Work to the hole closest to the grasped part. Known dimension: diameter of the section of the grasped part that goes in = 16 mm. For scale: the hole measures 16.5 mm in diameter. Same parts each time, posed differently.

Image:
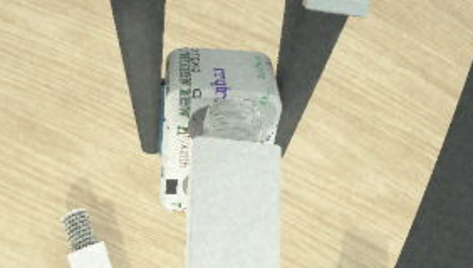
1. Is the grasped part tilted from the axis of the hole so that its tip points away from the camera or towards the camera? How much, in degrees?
Away, 1.5°
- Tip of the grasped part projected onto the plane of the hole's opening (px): (231, 110)

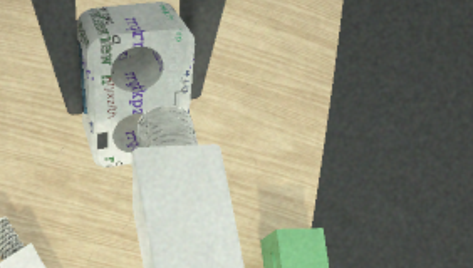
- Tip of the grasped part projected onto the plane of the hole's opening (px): (143, 81)

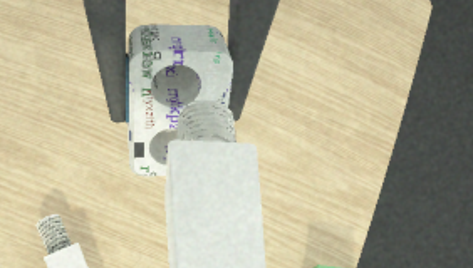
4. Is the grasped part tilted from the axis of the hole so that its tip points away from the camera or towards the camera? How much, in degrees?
Towards, 3.6°
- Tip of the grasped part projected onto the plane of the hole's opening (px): (193, 71)
